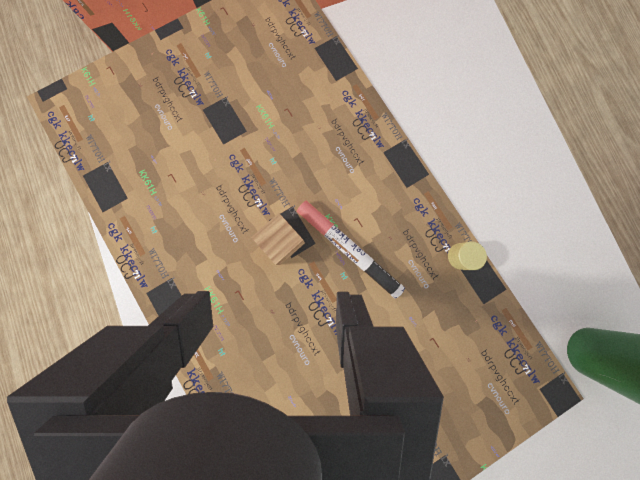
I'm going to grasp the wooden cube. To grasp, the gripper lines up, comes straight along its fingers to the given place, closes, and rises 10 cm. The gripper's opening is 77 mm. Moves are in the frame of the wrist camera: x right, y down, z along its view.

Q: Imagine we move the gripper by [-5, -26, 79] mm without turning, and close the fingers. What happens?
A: The fingers miss it, and close on air.

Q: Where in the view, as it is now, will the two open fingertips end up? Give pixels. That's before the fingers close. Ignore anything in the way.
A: [242, 257] and [324, 258]

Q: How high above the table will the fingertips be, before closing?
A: 41 mm

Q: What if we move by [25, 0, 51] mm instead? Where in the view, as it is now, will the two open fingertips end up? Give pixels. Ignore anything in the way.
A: [269, 292] and [362, 292]

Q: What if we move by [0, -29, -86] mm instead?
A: [76, 290] and [356, 292]

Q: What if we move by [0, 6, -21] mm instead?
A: [195, 331] and [338, 332]

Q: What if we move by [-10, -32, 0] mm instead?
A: [195, 257] and [319, 258]
